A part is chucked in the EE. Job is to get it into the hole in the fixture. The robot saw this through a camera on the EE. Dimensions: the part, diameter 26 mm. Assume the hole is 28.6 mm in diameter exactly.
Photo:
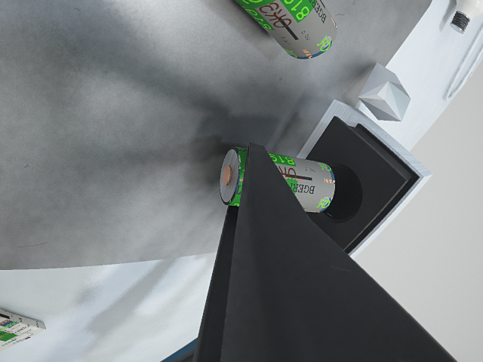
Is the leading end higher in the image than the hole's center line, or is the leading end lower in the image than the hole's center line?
Higher

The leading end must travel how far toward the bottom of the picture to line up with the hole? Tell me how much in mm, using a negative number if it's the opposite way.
5

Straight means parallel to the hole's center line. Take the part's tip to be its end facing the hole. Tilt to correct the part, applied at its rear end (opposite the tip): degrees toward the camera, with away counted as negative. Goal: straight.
19°

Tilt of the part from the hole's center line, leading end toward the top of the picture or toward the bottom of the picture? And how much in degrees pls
13° down

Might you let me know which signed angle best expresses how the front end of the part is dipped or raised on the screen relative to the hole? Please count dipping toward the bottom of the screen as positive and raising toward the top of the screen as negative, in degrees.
+13°

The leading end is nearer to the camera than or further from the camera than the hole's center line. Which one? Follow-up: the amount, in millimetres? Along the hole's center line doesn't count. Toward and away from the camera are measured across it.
4 mm further
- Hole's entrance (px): (334, 193)
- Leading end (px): (319, 187)
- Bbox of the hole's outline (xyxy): [312, 166, 359, 219]
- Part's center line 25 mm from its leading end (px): (278, 182)
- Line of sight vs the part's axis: 52°
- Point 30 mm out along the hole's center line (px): (303, 199)
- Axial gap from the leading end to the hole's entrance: 8 mm
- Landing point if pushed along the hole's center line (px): (326, 186)
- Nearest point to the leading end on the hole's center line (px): (327, 195)
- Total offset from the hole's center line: 6 mm
